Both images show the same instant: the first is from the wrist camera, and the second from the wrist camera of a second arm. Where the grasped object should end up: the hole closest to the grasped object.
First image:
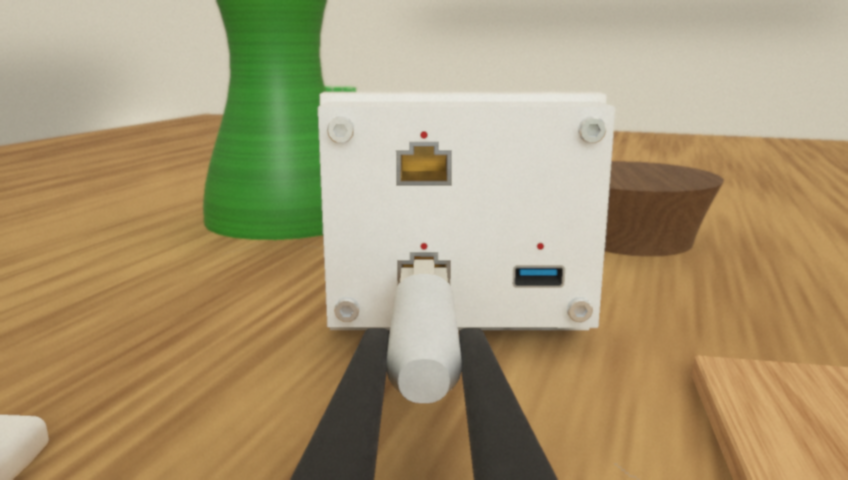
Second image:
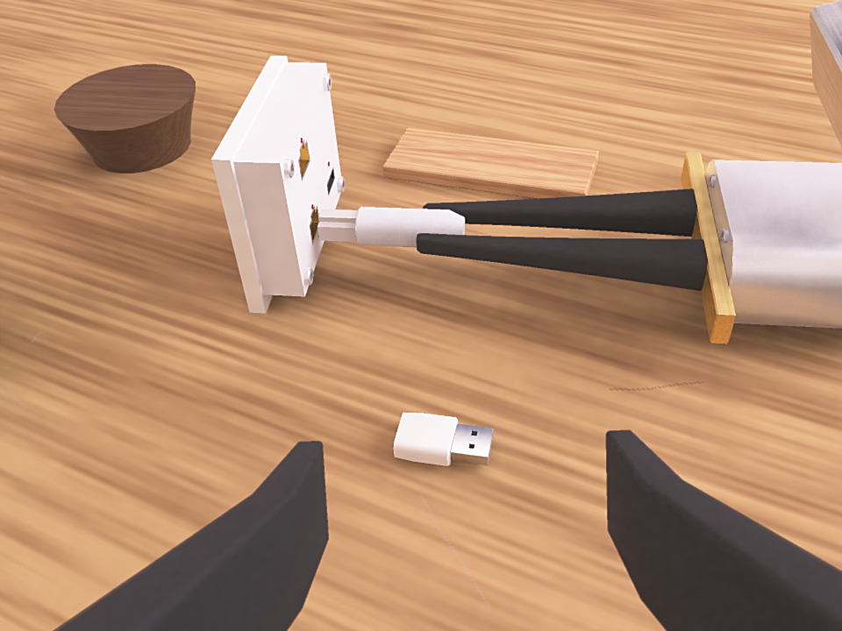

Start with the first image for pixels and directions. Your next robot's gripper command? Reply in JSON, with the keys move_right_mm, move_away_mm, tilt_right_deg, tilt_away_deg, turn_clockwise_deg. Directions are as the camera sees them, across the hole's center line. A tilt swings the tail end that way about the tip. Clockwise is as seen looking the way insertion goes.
{"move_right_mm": 0.0, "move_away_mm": 0.1, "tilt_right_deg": 0, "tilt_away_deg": 0, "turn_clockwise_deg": 0}
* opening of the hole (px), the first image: (423, 276)
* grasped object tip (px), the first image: (424, 279)
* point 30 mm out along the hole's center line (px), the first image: (423, 320)
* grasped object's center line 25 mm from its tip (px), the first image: (424, 316)
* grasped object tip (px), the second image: (321, 224)
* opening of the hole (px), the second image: (314, 224)
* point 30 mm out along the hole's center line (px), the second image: (390, 227)
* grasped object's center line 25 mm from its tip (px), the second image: (384, 227)
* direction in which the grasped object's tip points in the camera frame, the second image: [-0.99, -0.05, 0.13]
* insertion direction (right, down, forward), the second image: [-0.99, -0.05, 0.13]
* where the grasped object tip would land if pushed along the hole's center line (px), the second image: (314, 224)
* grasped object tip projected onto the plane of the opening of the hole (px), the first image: (424, 276)
